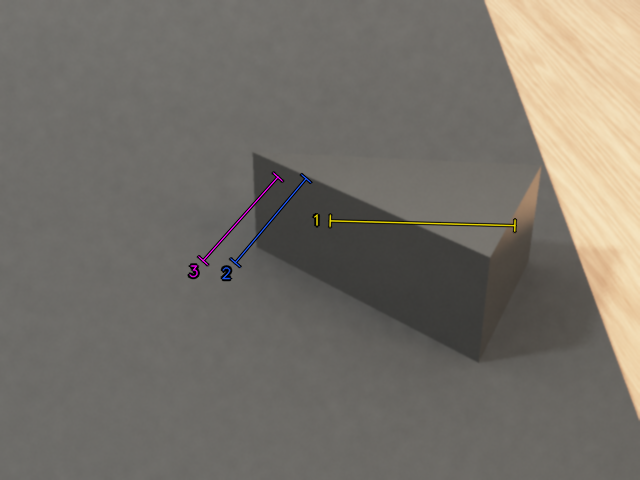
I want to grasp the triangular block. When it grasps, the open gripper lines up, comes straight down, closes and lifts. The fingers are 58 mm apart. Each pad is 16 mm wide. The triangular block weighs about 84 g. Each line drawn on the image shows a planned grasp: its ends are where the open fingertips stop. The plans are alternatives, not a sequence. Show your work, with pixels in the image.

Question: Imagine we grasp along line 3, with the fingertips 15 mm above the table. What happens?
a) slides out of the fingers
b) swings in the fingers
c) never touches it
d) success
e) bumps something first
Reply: Open fingertips: [203, 260] and [277, 177]
Way in: clear.
The fingers overlap it by 21 mm from their tips.
Width at the pads: 5 mm
Once gripped, the pads press on it about 20° from head-on.
Weight: about 84 g
Center of mass: [420, 238], 55 mm horizontally from the middle of where it's gripped
The pads can hold that.
Answer: d

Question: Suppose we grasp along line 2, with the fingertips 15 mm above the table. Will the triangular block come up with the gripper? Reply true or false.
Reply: Open fingertips: [235, 262] and [306, 178]
Way in: clear.
The fingers overlap it by 21 mm from their tips.
Width at the pads: 12 mm
Once gripped, the pads press on it about 20° from head-on.
Weight: about 84 g
Center of mass: [420, 238], 50 mm horizontally from the middle of where it's gripped
The pads can hold that.
Answer: true
